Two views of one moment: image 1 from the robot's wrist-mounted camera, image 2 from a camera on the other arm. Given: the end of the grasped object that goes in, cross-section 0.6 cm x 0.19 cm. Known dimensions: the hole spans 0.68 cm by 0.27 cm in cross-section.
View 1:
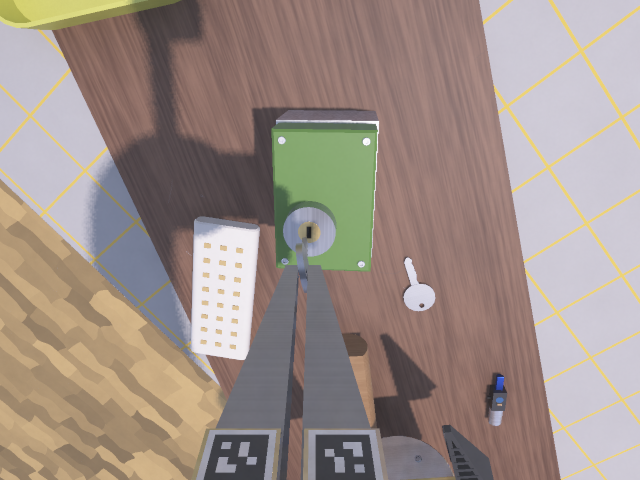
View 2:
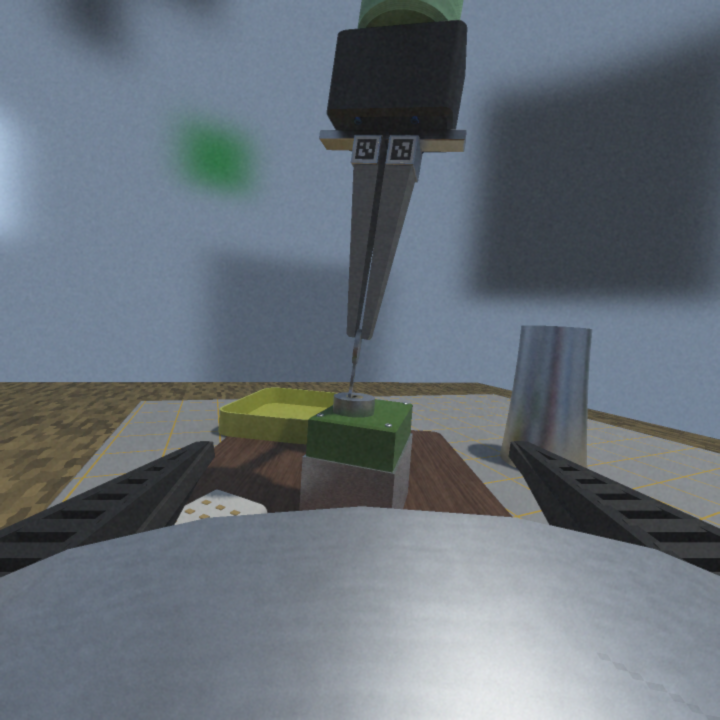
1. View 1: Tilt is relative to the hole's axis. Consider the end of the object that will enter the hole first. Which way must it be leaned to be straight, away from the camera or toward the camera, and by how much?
Toward the camera, 2°
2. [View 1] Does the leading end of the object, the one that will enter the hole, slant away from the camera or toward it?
away
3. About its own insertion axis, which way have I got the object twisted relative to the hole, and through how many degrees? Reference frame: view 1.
Counterclockwise, through 11 degrees.
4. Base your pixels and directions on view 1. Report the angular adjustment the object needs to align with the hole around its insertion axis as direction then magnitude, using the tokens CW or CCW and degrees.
CW 11
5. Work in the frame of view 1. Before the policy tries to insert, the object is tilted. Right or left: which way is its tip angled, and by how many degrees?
Left, 5 degrees
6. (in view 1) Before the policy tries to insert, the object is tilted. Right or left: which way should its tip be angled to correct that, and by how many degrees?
Right, 5 degrees
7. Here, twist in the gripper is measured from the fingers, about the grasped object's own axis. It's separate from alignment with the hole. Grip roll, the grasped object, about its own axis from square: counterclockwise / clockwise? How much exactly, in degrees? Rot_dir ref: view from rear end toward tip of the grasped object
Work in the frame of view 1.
11° counterclockwise
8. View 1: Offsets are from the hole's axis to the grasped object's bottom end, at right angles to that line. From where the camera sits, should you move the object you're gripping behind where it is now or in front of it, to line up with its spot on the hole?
In front
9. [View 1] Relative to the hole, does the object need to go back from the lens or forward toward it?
Forward toward the lens, 5 mm.
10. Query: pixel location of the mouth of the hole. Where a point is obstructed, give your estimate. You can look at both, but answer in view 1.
[309, 232]
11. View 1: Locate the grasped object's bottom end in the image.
[305, 240]
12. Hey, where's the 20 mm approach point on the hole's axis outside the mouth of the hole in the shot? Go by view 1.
[305, 246]
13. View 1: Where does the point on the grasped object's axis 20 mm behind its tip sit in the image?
[304, 255]
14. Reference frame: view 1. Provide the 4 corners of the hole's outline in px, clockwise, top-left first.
[306, 226], [311, 226], [311, 238], [306, 238]
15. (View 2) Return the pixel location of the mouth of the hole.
[354, 396]
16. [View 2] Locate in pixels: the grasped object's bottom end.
[349, 397]
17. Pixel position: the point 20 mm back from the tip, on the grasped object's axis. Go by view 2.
[354, 367]
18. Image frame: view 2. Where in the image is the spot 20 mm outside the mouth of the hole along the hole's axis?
[356, 367]
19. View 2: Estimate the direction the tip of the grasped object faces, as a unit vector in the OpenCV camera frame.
[-0.16, 0.98, 0.07]
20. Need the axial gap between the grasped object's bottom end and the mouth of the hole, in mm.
0
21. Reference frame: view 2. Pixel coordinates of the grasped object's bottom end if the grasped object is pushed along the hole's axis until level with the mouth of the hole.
[349, 397]
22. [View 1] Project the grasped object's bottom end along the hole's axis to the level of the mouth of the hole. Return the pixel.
[305, 240]
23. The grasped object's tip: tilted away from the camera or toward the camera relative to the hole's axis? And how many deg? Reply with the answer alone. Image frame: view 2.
1° away
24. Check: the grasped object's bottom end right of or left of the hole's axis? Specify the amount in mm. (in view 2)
3 mm left
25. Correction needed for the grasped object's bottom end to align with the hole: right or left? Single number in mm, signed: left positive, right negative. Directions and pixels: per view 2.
-3
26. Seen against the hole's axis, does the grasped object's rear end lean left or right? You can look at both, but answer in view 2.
Right
